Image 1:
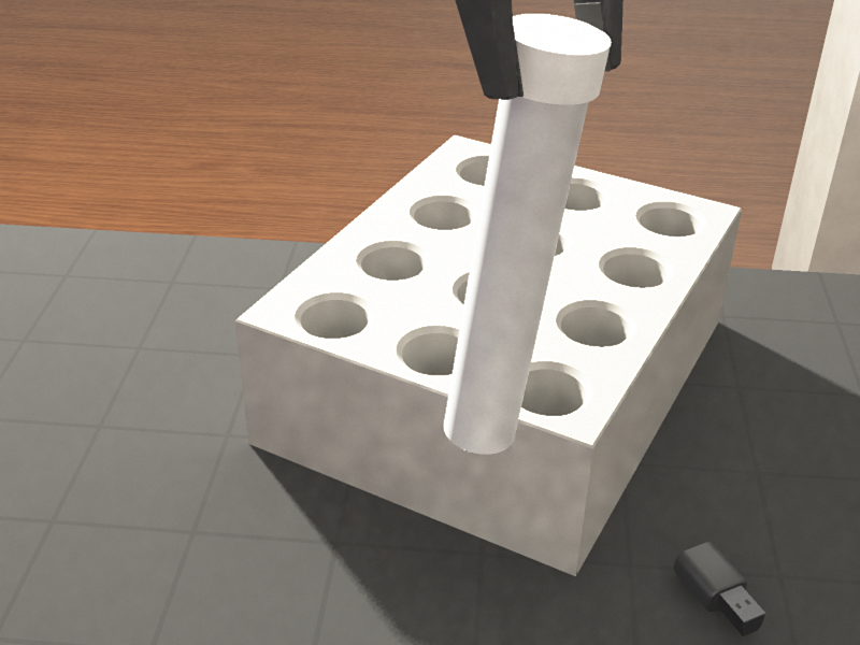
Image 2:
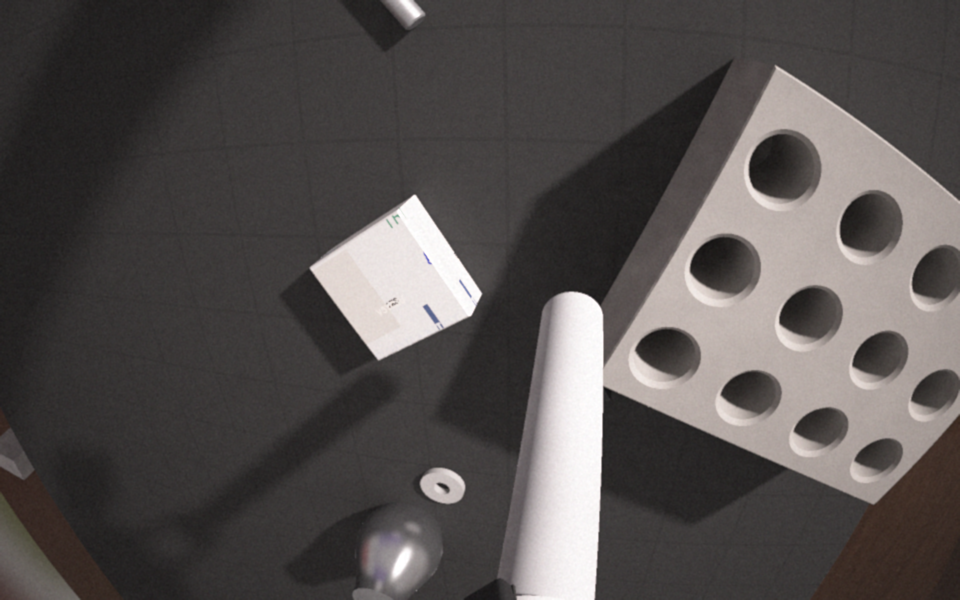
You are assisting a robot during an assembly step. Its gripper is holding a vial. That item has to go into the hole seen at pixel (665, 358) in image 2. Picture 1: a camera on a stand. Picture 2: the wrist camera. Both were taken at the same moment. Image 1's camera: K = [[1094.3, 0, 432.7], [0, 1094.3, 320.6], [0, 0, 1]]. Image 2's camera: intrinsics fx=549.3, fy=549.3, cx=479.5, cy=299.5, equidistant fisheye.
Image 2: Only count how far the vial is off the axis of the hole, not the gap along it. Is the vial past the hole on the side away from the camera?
No
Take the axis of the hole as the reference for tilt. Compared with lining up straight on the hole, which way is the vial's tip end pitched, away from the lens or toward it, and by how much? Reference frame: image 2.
Toward the lens, 6.3°
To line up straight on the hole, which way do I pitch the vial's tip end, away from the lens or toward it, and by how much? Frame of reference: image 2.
Away from the lens, 6.3°
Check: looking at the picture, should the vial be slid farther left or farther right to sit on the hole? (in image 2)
Farther right
